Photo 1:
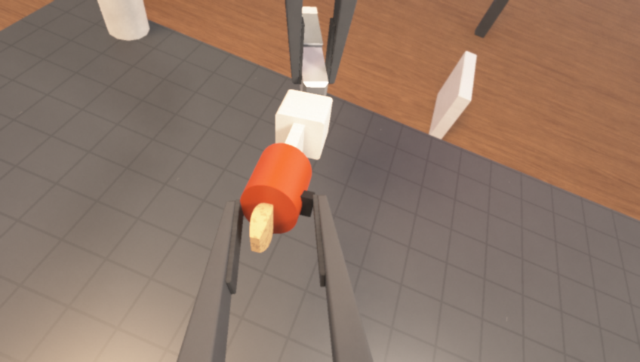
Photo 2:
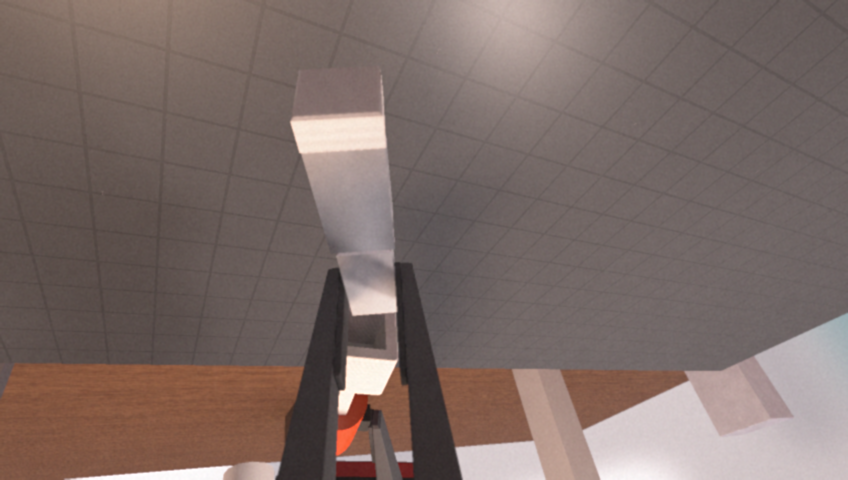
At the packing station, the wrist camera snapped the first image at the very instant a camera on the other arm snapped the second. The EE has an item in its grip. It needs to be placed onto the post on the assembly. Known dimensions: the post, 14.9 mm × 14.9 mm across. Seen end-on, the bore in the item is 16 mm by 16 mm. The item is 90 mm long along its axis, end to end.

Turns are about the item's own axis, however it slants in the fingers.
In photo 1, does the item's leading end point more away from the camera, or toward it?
Away
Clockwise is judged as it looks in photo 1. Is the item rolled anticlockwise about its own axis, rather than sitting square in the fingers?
No
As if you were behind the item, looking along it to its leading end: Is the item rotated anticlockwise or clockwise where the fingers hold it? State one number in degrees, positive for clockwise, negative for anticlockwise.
6
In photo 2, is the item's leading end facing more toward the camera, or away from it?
Toward
